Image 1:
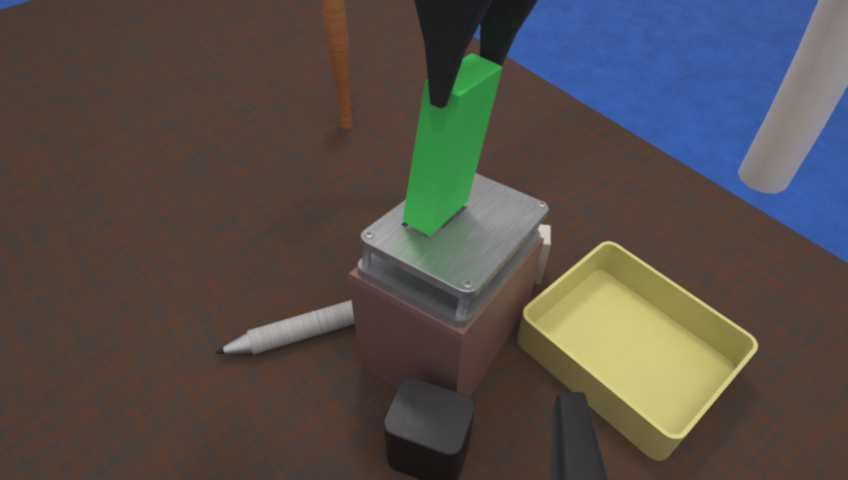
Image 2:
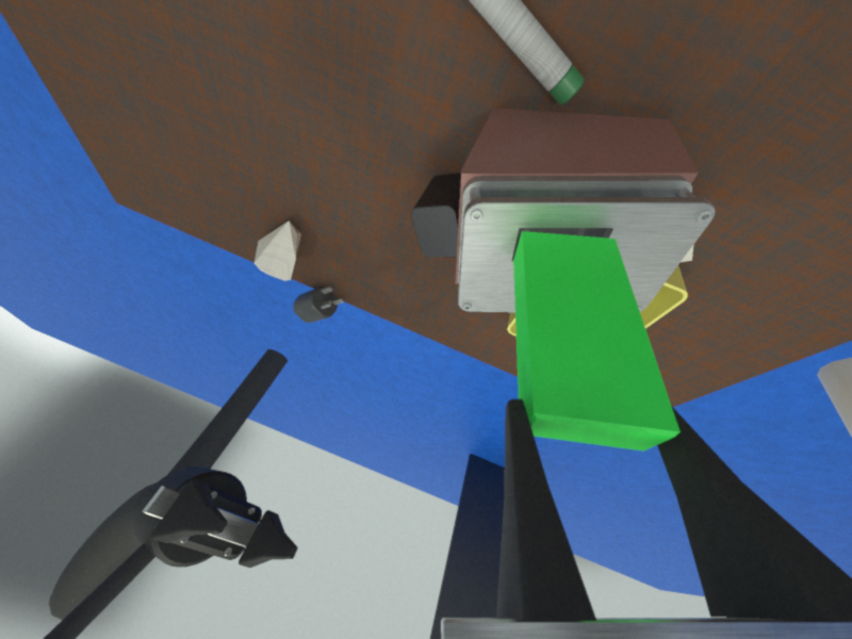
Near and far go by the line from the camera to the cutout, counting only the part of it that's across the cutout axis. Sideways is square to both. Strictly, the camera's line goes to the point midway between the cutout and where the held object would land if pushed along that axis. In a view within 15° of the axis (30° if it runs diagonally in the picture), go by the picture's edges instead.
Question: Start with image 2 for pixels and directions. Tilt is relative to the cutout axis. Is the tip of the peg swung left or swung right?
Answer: It's swung right.
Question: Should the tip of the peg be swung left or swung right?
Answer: It should be swung left.
